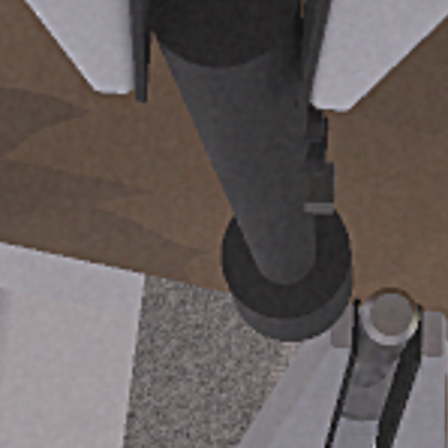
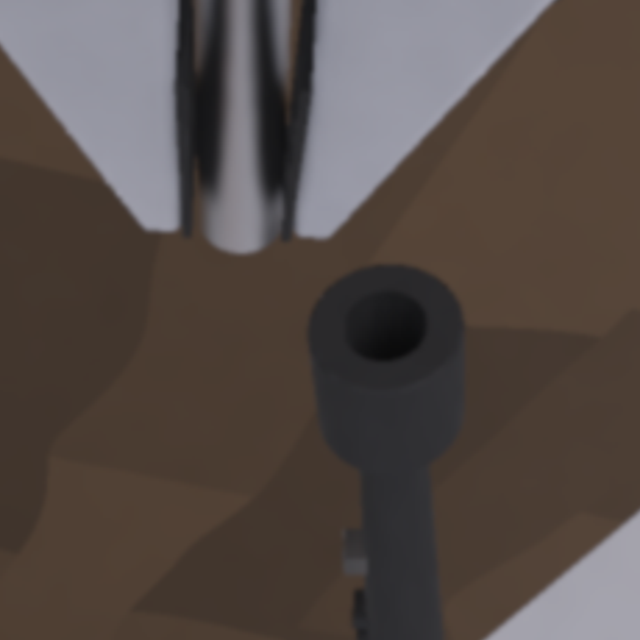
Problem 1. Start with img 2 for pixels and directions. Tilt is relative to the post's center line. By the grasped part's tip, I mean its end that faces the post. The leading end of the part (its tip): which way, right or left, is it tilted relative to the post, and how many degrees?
Left, 6°

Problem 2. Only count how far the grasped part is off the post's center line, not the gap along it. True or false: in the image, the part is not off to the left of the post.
True

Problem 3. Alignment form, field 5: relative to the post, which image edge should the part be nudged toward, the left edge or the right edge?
Left edge

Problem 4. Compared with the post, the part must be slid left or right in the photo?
Left
